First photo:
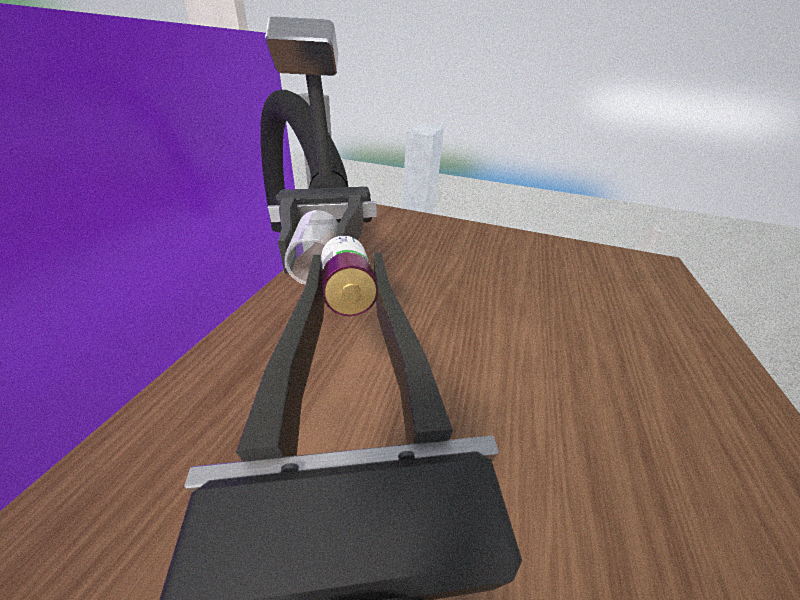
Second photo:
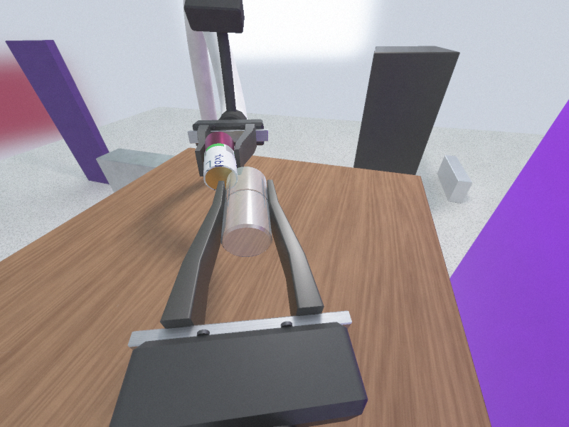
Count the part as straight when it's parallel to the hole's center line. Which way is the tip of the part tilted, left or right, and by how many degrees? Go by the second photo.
Right, 6 degrees

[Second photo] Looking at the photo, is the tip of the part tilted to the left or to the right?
To the right.

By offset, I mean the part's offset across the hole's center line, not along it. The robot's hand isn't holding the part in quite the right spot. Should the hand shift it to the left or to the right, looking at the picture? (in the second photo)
It should shift it to the right.

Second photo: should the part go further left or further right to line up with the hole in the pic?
further right

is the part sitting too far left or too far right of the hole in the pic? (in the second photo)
too far left

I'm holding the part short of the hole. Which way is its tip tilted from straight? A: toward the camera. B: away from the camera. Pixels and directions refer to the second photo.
B
